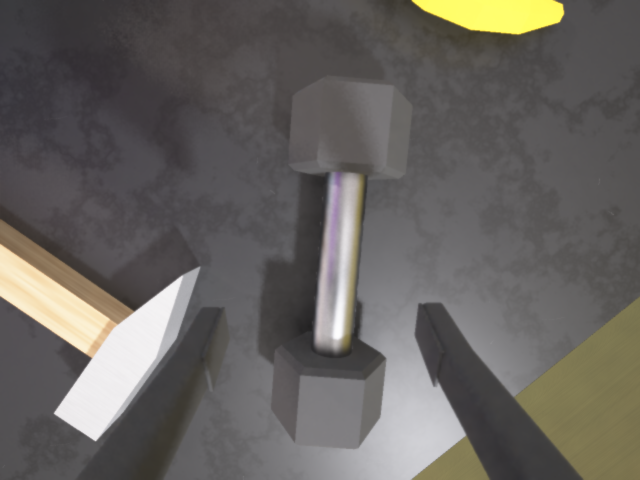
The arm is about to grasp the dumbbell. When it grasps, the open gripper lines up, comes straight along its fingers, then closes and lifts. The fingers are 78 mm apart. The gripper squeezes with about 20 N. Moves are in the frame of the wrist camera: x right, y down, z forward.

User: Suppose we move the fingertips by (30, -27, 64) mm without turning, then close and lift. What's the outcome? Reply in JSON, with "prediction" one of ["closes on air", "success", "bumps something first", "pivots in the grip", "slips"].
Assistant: {"prediction": "success"}
